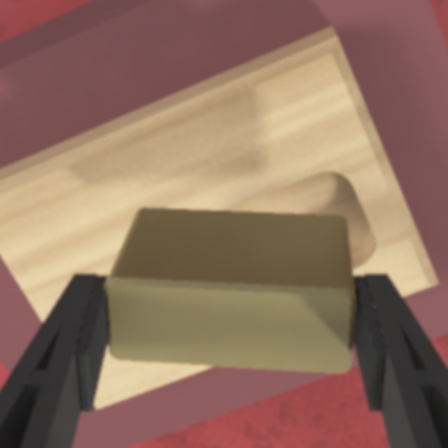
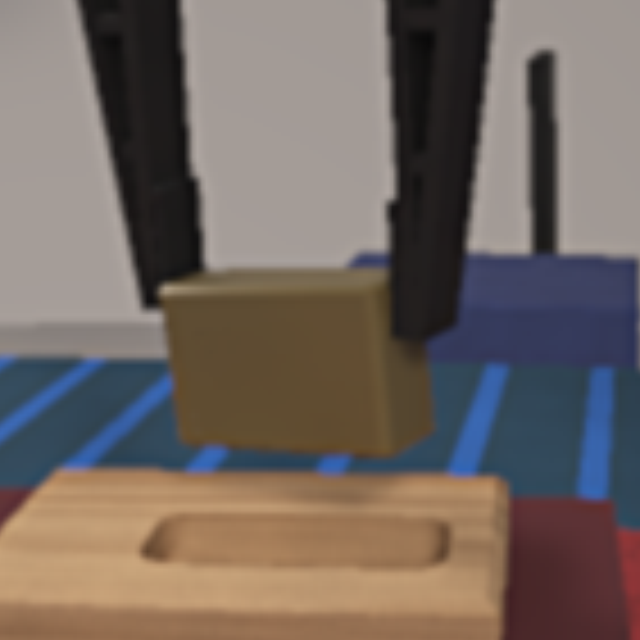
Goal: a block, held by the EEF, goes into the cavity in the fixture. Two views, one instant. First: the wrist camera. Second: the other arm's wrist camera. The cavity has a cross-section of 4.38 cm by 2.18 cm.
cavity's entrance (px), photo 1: (257, 252)
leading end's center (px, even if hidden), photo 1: (240, 246)
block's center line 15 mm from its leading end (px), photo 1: (233, 294)
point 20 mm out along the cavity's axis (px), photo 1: (260, 311)
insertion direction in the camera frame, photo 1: [0.01, -0.36, 0.93]
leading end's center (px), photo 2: (305, 439)
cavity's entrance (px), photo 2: (297, 539)
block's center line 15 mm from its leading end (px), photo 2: (293, 338)
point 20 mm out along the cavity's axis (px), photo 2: (293, 404)
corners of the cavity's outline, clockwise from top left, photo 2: (165, 511), (453, 517), (445, 570), (131, 562)
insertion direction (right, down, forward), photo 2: [0.08, 0.94, 0.34]
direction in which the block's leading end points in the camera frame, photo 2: [0.15, 0.94, 0.30]
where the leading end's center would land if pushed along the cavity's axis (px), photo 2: (307, 519)
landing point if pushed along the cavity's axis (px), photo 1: (240, 215)

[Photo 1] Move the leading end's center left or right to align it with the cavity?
right

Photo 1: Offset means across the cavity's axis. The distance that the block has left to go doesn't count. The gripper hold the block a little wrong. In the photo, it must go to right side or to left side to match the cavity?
Right side

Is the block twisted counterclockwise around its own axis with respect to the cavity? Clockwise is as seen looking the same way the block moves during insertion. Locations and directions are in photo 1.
no

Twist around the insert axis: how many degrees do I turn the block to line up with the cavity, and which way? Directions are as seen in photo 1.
24°, counterclockwise

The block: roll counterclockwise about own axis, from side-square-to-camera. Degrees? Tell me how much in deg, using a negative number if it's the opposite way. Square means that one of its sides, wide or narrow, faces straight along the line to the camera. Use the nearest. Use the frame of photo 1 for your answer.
+7

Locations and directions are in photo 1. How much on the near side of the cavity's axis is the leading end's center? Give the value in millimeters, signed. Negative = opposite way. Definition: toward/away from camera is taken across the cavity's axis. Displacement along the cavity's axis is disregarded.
+8.2

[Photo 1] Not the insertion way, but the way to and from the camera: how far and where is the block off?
8.2 mm too close to the camera
